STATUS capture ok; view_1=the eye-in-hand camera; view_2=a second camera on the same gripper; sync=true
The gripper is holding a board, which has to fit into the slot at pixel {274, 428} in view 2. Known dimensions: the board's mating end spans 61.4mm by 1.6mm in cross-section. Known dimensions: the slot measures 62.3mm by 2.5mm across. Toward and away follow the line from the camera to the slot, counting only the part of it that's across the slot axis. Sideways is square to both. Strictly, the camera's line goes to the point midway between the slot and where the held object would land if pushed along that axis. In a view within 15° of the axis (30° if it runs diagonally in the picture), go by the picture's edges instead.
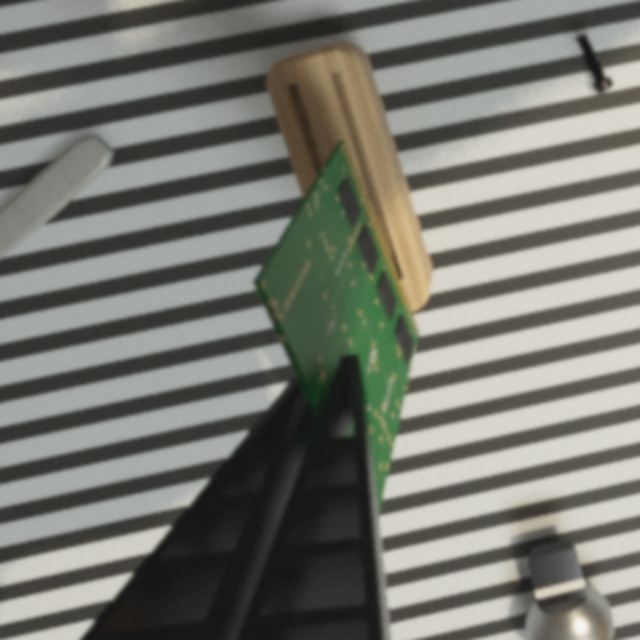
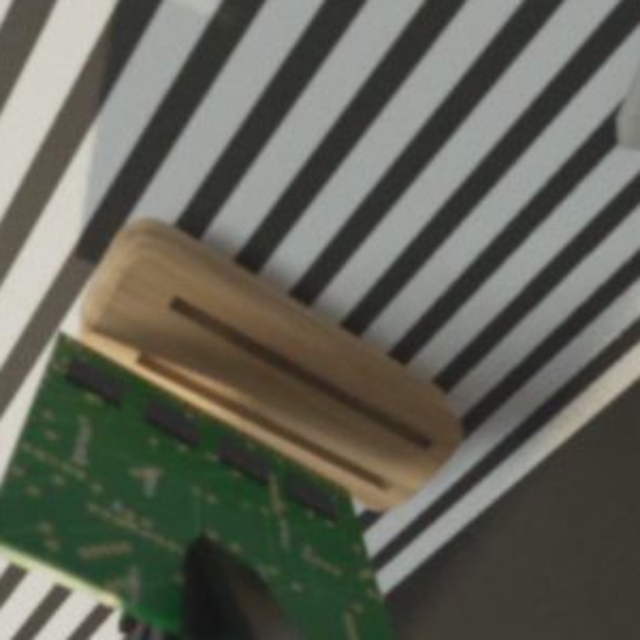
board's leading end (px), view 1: (380, 239)
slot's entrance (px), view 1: (368, 178)
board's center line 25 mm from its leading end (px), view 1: (361, 292)
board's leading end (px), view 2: (211, 417)
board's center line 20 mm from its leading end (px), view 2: (213, 469)
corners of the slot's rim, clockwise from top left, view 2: (140, 352), (394, 483), (386, 492), (134, 363)
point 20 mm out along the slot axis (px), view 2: (292, 490)
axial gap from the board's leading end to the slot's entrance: 7.6 mm
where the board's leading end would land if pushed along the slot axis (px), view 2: (206, 395)
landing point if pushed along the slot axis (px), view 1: (385, 230)

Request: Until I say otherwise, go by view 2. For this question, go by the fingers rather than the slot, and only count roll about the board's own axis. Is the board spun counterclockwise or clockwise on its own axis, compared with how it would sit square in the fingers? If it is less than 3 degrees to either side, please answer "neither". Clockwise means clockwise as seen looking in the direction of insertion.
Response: counterclockwise

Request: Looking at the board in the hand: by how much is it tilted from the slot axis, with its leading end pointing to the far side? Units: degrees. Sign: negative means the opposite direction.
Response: +9

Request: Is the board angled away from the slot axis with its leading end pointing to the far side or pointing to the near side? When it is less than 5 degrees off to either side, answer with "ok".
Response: far side

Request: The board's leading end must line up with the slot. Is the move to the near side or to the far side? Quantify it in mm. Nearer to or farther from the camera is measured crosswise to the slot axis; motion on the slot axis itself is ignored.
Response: 11.2 mm to the far side

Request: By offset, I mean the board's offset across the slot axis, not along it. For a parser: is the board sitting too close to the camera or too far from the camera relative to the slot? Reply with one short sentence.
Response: It is too close to the camera.

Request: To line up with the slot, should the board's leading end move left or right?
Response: right

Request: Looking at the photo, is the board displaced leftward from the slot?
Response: Yes

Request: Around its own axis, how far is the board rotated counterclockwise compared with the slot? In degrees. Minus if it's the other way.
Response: +1

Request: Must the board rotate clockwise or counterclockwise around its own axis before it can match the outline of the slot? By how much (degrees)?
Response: 1 degree clockwise

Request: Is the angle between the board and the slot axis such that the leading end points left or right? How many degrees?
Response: 3 degrees right

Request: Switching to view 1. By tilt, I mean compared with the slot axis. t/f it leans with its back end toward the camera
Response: false
